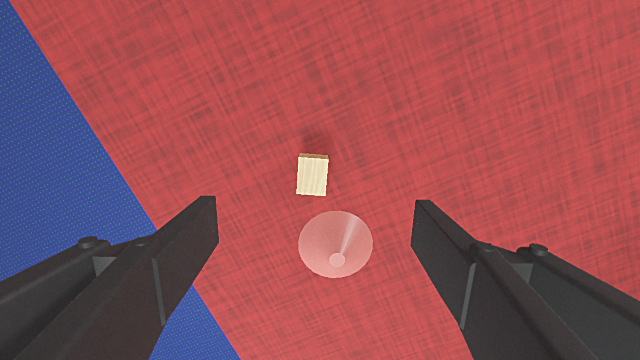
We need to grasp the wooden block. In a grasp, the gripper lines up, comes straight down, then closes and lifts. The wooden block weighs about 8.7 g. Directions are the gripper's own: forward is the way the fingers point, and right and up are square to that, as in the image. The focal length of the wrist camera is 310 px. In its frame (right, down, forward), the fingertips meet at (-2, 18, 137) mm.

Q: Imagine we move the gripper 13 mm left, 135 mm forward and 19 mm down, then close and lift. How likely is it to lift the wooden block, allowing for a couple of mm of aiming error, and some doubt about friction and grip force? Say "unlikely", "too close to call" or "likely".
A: too close to call

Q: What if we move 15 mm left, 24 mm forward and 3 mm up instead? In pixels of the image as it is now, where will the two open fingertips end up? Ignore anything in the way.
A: (201, 195) and (369, 198)

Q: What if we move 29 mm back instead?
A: (191, 253) and (436, 257)
